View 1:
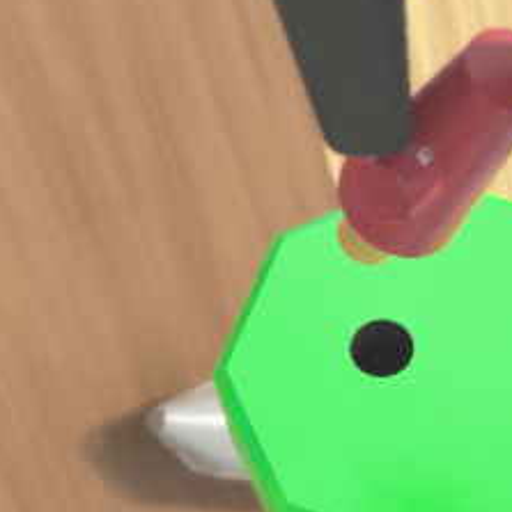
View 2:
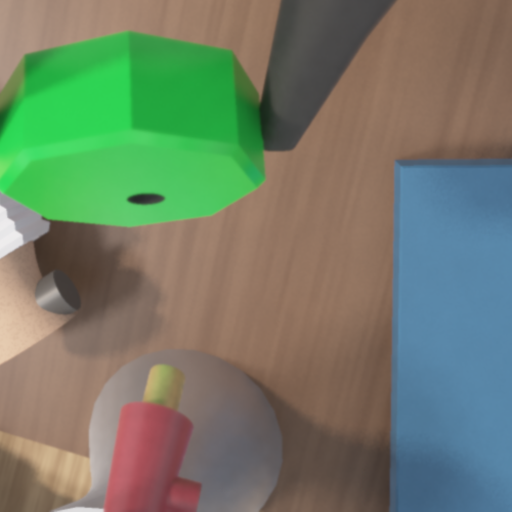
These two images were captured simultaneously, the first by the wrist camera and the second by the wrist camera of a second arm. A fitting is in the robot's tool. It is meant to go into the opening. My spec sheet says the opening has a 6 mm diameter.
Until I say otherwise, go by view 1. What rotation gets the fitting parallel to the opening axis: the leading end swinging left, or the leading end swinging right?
right

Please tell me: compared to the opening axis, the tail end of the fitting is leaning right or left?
right

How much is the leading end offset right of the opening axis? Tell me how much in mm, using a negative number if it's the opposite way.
-0.4

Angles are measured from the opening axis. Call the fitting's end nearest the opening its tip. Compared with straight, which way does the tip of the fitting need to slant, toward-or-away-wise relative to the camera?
Toward the camera

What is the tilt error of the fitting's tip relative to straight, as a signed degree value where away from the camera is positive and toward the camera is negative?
+4°

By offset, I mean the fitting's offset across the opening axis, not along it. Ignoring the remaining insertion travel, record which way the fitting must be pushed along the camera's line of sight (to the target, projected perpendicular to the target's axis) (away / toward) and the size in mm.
Away, 3.1 mm

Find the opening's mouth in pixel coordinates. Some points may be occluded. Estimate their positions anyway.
x=381, y=348

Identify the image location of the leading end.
x=365, y=238

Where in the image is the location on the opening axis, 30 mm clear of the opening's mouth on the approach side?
x=365, y=191

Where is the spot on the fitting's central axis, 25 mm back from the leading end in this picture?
x=494, y=88

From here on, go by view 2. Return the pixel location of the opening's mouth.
x=145, y=199

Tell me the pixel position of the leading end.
x=168, y=373

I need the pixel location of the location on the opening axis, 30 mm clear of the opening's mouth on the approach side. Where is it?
x=152, y=390

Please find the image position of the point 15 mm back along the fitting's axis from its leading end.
x=144, y=470

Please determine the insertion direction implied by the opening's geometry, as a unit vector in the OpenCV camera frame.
[-0.02, -0.95, 0.31]

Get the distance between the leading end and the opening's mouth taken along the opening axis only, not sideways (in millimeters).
27.7 mm

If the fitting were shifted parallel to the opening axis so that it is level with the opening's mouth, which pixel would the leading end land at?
x=161, y=194

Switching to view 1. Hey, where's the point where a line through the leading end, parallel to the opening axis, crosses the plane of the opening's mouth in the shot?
x=380, y=378
